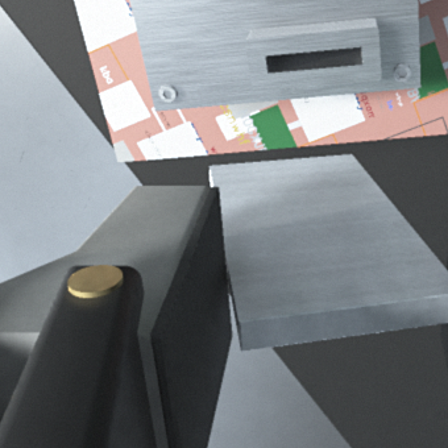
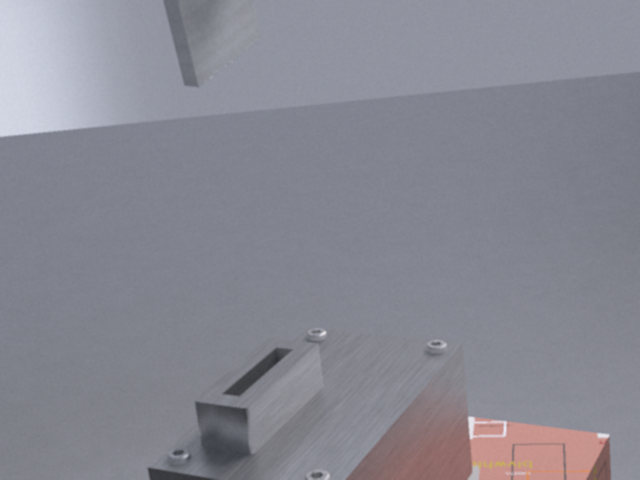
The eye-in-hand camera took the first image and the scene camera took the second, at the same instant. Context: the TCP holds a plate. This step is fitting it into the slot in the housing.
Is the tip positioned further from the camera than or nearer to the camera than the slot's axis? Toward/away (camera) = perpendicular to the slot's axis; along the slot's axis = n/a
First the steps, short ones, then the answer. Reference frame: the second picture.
The second picture: tip at (224, 61), slot at (258, 370)
The first picture: tip at (282, 170), slot at (314, 60)
Let g be the gap along the axis, d the offset away from the second picture's camera, and s the offset to the right in the second picture
s ≈ 1.9 mm
In the second picture it looks 71.1 mm out along the axis: 0.91 g + 0.41 d = 71.1
In the first picture it looks -3.7 mm across the axis (right is positive): -0.71 d - 0.71 s = -3.7
Solving: g = 76.6 mm, d = 3.3 mm
=> Further
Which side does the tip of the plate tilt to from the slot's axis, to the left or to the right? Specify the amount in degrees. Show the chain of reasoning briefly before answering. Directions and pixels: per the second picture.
Tip at (224, 61)
10 mm back along its center line: (215, 21)
If it were straight, that would be at (218, 18)
The difference has a component of 3.7 px to the left
At about 4.43 px/mm, that's 3.7 / 4.43 = 0.8 mm
Its back end leans asin(0.8 / 10) = 5° that way, so its tip points to the right
=> Right, 5°
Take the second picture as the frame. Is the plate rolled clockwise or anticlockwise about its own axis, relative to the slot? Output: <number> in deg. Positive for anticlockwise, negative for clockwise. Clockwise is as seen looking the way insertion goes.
-5
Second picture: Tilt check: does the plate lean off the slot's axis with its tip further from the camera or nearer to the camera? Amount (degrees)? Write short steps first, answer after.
Tip at (224, 61)
10 mm back along its center line: (215, 21)
If it were straight, that would be at (218, 18)
The difference has a component of 1.3 px nearer to the camera
At about 0.59 px/mm, that's 1.3 / 0.59 = 2.2 mm
Its back end leans asin(2.2 / 10) = 13° that way, so its tip points further from the camera
=> Further, 13°
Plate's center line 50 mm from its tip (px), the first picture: (348, 306)
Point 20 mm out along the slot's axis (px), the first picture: (312, 80)
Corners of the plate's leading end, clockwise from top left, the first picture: (209, 165), (351, 154), (351, 174), (210, 186)
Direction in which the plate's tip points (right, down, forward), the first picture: [-0.23, -0.41, 0.88]
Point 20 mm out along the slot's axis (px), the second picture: (248, 296)
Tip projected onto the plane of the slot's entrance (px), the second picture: (265, 364)
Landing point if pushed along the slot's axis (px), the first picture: (301, 61)
